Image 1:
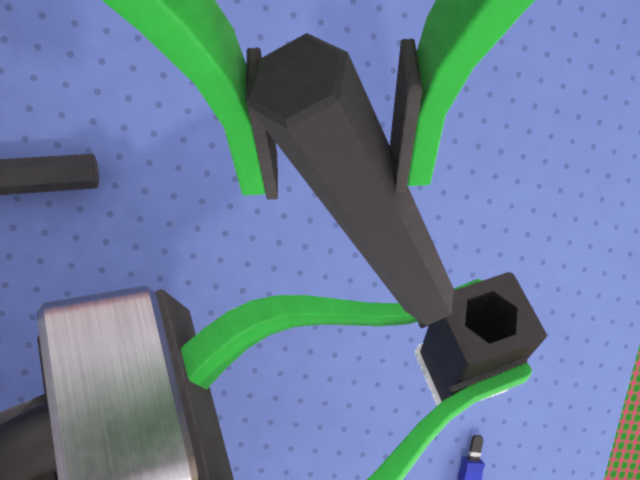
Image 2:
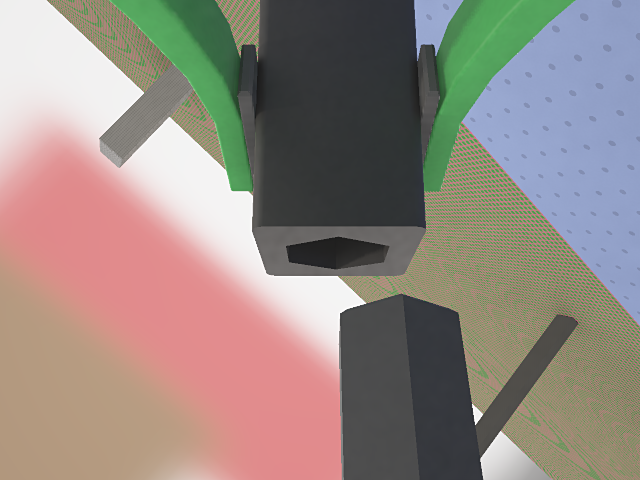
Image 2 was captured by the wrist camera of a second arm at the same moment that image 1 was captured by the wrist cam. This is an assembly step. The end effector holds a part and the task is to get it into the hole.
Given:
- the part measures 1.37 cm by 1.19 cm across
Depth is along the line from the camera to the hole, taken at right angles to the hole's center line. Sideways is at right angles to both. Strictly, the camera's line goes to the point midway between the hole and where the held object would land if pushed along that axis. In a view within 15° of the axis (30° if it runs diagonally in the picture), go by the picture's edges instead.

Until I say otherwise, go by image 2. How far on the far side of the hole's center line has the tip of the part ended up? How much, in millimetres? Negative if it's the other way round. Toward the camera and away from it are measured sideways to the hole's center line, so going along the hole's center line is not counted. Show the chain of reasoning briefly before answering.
Image 2: tip at (395, 322), hole at (337, 254)
Image 1: tip at (429, 300), hole at (491, 316)
Let g be the gap along the axis, d the offset away from image 2's camera, and s the offset to the right in image 2
s ≈ 6.8 mm
In image 2 it looks 7.2 mm out along the axis: 0.96 g + 0.28 d - 0.01 s = 7.2
In image 1 it looks -4.1 mm out along the axis: 0.43 g + 0.75 d + 0.5 s = -4.1
Solving: g = 12.6 mm, d = -17.2 mm
So: -17.2
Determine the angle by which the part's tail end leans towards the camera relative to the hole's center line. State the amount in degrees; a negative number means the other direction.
18
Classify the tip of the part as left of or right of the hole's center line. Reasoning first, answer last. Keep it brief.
Tip at (395, 322), hole at (337, 254)
Gap along the axis ≈ 12.7 mm
Pushed straight in, it lands at (391, 209)
Its miss has a component of 54.6 px right
Scale that way ≈ 8.01 px/mm
Offset = 54.6 / 8.01 = 6.8 mm
So: right
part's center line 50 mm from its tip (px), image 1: (384, 225)
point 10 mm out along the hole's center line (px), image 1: (499, 302)
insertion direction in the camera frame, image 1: [0.03, 0.46, 0.88]
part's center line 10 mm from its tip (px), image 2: (402, 415)
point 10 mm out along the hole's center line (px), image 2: (337, 325)
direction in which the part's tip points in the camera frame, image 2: [0.00, -0.82, 0.57]
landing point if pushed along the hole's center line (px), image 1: (424, 318)
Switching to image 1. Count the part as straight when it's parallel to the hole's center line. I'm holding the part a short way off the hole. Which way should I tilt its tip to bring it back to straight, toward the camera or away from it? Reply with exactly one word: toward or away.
toward
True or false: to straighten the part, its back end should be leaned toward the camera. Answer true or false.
false
